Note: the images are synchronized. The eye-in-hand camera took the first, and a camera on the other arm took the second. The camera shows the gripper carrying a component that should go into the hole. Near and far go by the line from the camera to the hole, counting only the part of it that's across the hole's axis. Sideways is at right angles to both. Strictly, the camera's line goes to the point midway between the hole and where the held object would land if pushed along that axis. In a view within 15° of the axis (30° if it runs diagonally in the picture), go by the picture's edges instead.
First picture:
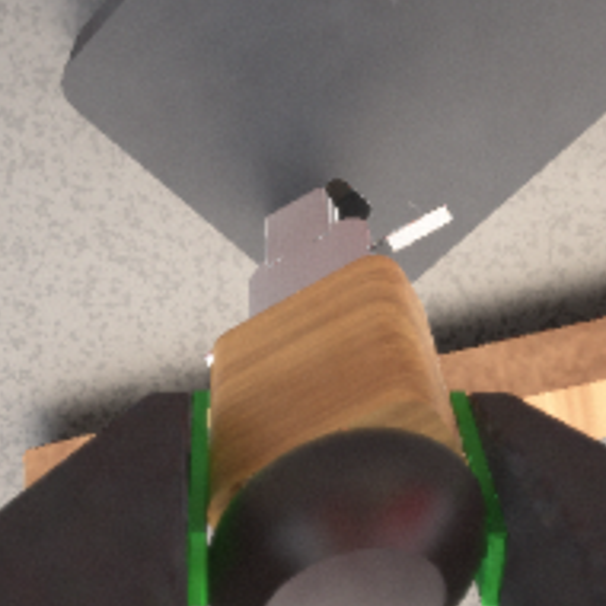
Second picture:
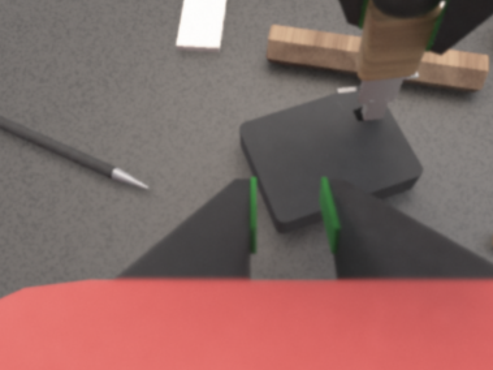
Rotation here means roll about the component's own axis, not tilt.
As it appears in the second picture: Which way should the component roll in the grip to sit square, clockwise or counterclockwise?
clockwise
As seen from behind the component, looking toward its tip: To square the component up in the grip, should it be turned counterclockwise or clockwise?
clockwise
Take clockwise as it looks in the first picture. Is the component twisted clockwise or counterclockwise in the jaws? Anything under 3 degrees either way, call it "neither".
counterclockwise
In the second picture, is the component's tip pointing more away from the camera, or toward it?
away
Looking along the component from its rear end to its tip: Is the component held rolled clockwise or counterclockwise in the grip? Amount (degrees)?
counterclockwise, 31 degrees
